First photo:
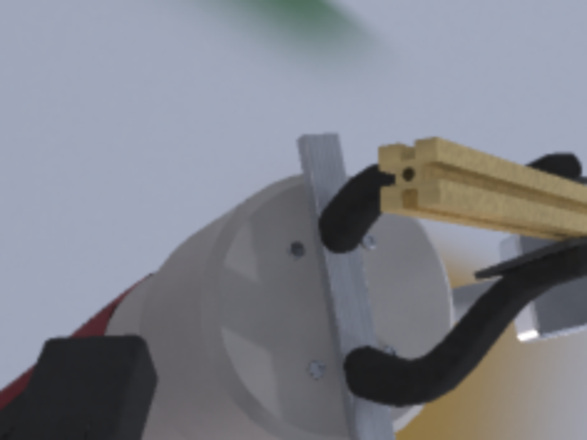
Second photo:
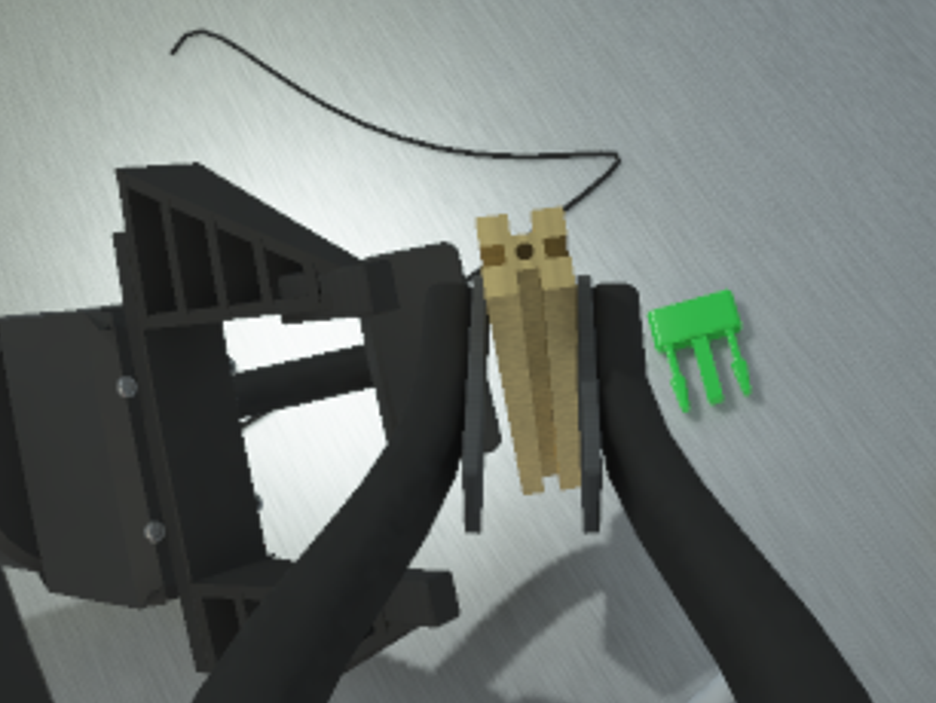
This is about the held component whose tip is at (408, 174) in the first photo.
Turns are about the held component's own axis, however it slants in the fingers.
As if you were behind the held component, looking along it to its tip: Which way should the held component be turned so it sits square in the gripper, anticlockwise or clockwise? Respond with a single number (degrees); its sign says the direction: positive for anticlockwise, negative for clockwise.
-8
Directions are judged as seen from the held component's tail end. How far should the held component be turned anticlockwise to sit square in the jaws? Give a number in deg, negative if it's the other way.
-8
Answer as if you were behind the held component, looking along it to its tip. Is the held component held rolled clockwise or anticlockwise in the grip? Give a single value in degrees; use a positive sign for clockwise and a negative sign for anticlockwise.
-8
